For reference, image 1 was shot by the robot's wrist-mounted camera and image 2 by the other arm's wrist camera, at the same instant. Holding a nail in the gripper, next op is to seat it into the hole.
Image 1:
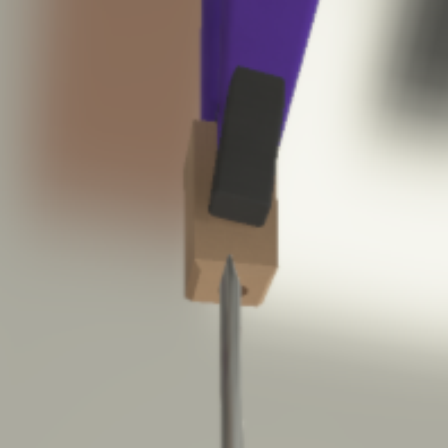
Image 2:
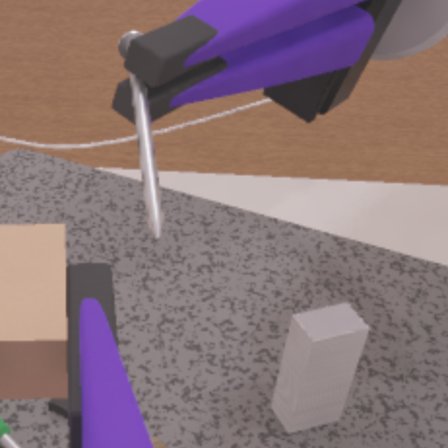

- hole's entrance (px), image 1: (232, 290)
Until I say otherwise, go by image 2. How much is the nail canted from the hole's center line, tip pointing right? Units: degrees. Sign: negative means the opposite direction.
0
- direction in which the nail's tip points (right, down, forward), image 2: [0.01, 0.76, -0.65]
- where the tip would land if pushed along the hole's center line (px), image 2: (161, 264)
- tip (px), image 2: (158, 238)
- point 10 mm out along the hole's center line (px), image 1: (233, 336)
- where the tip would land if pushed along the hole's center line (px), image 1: (229, 212)
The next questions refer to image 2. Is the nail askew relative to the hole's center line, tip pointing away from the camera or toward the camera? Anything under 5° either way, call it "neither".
neither
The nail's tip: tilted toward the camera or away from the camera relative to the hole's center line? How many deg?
0°
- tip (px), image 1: (229, 255)
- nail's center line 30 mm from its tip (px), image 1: (231, 417)
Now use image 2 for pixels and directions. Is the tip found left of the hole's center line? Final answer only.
no
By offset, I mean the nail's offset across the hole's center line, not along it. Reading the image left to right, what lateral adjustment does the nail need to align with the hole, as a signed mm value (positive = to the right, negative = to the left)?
-29.2 mm
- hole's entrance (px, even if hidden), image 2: (22, 248)
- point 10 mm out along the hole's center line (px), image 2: (23, 216)
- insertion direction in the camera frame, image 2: [0.01, 0.76, -0.65]
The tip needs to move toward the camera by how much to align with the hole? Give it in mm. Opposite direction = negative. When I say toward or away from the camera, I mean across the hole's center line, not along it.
6.8
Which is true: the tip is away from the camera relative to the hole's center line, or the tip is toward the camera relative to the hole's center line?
away
